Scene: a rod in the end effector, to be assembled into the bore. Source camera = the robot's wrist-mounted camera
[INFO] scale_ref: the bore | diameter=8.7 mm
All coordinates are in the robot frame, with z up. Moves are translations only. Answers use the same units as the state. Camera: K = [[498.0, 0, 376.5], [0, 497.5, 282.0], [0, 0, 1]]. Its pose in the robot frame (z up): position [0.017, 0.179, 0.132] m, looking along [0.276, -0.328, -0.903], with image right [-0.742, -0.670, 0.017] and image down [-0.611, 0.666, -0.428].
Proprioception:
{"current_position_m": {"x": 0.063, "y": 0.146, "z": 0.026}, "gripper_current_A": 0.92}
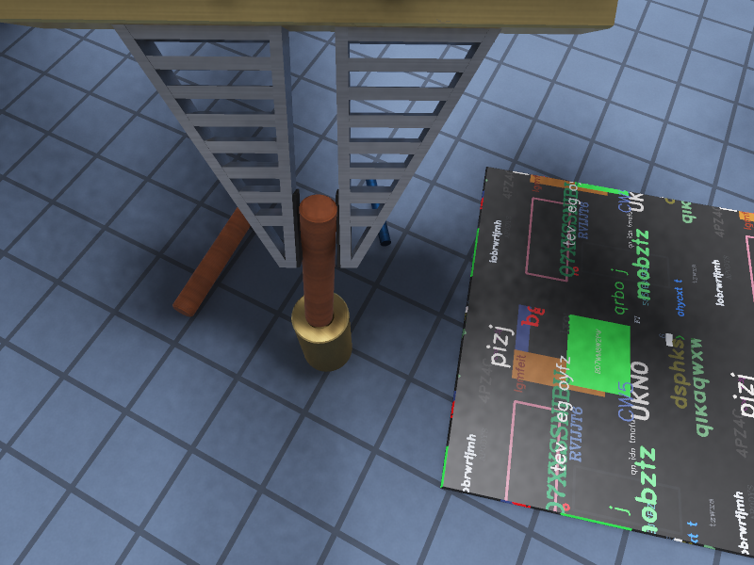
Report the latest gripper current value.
0.92 A
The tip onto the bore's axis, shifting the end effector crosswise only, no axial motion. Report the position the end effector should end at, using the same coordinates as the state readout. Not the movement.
{"x": 0.064, "y": 0.145, "z": 0.026}
